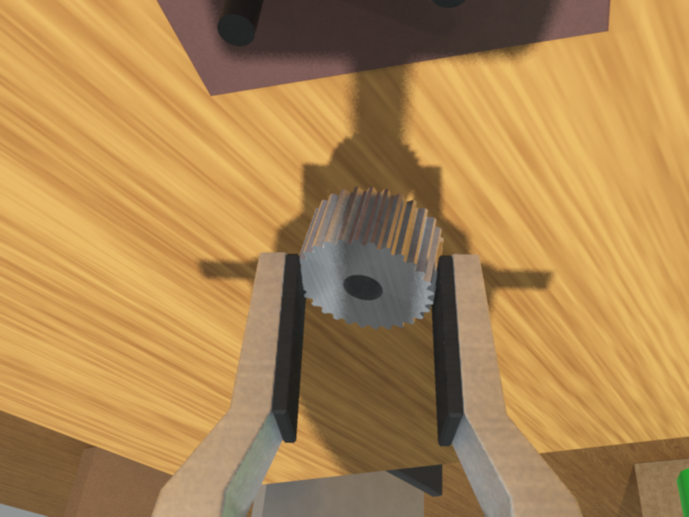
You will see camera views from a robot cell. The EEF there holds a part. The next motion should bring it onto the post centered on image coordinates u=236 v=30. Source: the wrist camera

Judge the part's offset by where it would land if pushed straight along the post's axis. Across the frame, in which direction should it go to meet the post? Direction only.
left
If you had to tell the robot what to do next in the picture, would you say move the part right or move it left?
I'd say move it left.
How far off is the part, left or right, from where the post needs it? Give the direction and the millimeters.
32.6 mm right
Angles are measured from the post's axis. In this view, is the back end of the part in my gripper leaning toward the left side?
Yes
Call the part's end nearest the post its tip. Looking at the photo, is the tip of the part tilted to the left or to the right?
To the right.
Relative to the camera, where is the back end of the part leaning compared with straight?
Toward the camera
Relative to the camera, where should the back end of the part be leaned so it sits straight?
Away from the camera
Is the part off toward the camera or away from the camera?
away from the camera
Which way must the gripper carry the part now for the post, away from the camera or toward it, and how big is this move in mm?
Toward the camera, 24.0 mm.
